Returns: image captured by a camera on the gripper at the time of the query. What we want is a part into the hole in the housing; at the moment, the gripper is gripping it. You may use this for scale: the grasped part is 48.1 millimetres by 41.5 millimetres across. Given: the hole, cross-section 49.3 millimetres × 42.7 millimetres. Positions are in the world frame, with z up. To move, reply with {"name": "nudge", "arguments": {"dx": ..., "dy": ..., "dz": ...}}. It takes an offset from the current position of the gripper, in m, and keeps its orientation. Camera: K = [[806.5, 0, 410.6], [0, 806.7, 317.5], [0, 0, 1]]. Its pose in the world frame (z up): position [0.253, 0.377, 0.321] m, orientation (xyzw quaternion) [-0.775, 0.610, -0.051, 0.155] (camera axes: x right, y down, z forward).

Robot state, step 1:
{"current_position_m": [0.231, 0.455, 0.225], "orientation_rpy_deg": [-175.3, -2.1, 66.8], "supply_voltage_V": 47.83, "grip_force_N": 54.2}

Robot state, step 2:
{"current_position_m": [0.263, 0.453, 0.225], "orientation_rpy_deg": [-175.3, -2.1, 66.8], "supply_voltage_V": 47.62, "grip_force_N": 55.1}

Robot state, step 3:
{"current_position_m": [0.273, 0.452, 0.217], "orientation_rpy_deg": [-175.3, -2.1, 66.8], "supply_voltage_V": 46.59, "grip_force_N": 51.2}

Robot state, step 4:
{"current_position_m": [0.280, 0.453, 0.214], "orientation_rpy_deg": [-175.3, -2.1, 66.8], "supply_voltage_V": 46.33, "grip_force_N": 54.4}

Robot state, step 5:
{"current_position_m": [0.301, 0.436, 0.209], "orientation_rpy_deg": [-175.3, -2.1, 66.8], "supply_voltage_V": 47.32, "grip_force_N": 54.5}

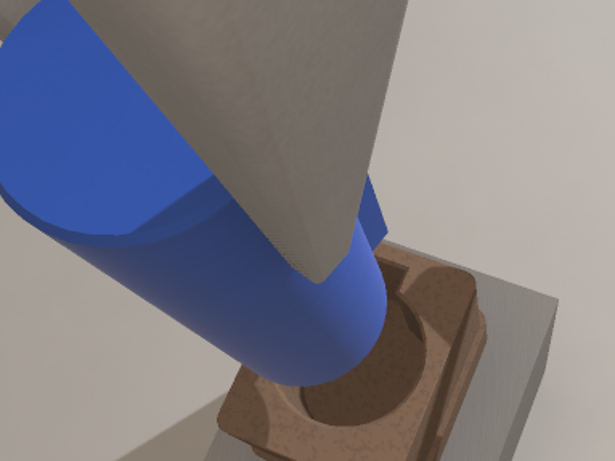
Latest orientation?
[-175.3, -2.1, 66.8]
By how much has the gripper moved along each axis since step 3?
[0.028, -0.016, -0.008]
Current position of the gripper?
[0.301, 0.436, 0.209]
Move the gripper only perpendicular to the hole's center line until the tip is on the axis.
{"name": "nudge", "arguments": {"dx": -0.003, "dy": -0.007, "dz": 0.000}}
